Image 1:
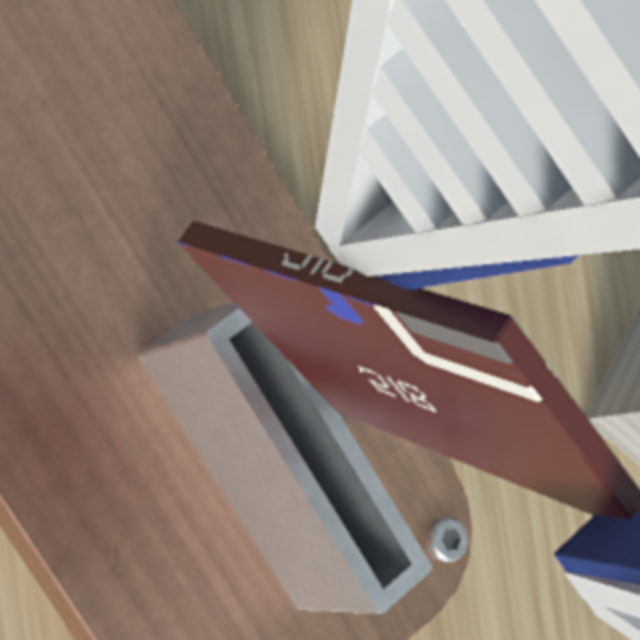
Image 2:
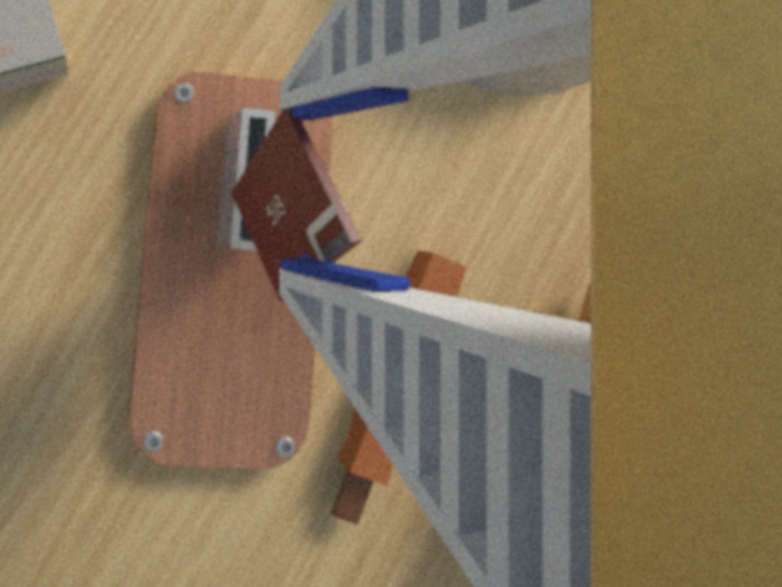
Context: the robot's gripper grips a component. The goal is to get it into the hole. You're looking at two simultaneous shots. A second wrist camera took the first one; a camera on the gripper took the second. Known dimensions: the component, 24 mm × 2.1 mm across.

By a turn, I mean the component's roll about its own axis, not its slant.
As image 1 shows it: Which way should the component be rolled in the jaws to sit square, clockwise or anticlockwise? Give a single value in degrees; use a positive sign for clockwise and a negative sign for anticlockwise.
+16

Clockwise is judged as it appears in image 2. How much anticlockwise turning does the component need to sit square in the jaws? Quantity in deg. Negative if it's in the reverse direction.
-16

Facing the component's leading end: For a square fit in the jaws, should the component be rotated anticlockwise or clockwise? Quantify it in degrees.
16° anticlockwise

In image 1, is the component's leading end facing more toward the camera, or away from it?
away
